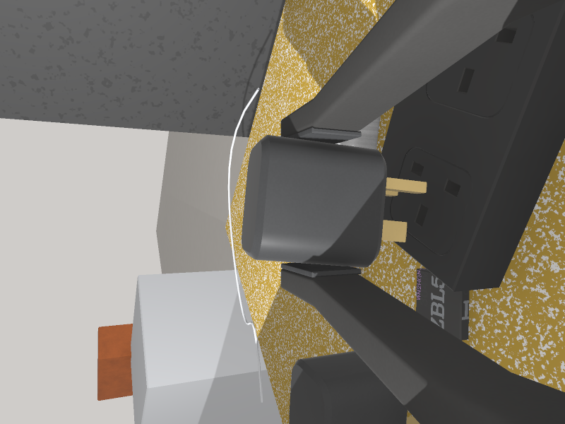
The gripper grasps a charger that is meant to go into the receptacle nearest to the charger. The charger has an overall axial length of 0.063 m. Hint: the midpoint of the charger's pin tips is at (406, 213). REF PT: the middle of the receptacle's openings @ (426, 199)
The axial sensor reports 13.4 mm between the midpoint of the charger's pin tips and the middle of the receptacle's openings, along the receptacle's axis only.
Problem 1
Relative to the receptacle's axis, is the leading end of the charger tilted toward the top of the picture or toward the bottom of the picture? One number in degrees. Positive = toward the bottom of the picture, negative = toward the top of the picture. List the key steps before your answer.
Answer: Leading end at (406, 213)
50 mm back along its center line: (285, 201)
If it were straight, that would be at (293, 213)
The difference has a component of 12.0 px toward the top of the picture
At about 2.74 px/mm, that's 12.0 / 2.74 = 4.4 mm
Its back end leans asin(4.4 / 50) = 5° that way, so its leading end points toward the bottom of the picture
Answer: +5

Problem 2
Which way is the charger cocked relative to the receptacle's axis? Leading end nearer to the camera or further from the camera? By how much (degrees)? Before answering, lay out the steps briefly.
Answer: If it were straight, the charger would be seen about 50° from end-on
It's seen about 62° from end-on
Its back end leans 62 - 50 = 12° further from the camera, so its leading end points nearer to the camera
Answer: nearer, 12°

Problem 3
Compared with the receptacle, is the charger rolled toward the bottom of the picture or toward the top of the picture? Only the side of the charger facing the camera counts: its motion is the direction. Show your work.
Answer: Across its leading end, its midline runs from (403, 242) to (408, 185)
Matched to the receptacle, that would run from (398, 238) to (414, 186)
So it's rolled about 25° toward the top of the picture
Answer: up

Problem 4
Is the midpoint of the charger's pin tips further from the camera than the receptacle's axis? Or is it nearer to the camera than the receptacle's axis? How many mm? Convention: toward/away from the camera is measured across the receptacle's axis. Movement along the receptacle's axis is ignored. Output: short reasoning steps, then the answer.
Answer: Leading end at (406, 213), receptacle at (426, 199)
Gap along the axis ≈ 13.4 mm
Pushed straight in, it lands at (432, 213)
Its miss has a component of 6.1 px nearer to the camera
Scale that way ≈ 1.72 px/mm
Offset = 6.1 / 1.72 = 3.5 mm
Answer: nearer, 3.5 mm

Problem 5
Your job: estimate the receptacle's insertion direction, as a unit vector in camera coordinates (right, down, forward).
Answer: [0.92, 0.00, 0.40]

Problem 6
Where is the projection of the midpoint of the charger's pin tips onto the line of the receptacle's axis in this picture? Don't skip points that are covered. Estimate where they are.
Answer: (400, 198)

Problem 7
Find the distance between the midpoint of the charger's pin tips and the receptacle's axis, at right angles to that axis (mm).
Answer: 6.9 mm
